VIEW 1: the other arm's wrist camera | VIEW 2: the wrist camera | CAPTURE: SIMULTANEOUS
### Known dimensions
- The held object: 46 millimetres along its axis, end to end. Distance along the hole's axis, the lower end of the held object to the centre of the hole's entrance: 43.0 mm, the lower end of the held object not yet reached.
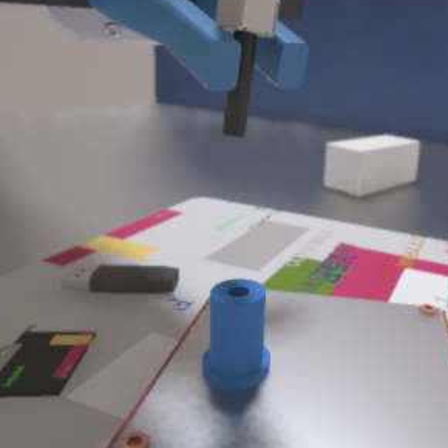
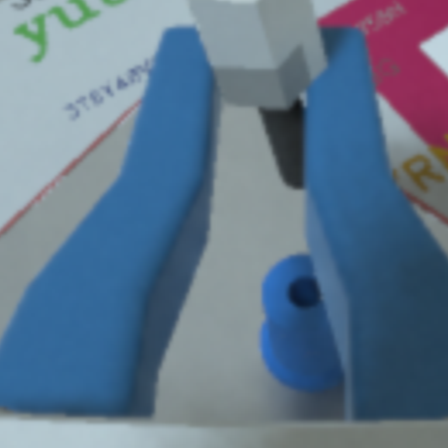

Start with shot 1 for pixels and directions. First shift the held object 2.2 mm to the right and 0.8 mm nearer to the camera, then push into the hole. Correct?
Not yet. Tilt the held object's rear end 5 deg to the left and 3 deg nearer to the camera, pivoting on its tip. Then make that move, and guide it straight in.
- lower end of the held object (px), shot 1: [233, 135]
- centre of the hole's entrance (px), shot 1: [238, 291]
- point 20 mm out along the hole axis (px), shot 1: [240, 222]
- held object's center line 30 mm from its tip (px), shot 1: [248, 12]
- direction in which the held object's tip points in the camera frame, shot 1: [-0.15, 0.97, 0.18]
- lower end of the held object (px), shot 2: [300, 171]
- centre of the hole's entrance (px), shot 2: [304, 292]
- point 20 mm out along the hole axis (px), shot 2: [298, 238]
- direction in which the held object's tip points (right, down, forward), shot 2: [0.15, 0.62, 0.77]
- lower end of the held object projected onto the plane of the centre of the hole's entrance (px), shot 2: [314, 300]
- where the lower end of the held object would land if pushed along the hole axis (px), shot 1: [230, 289]

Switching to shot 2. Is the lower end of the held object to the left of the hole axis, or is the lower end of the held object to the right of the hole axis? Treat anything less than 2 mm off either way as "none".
none

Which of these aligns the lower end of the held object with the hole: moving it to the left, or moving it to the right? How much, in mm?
left, 1.5 mm
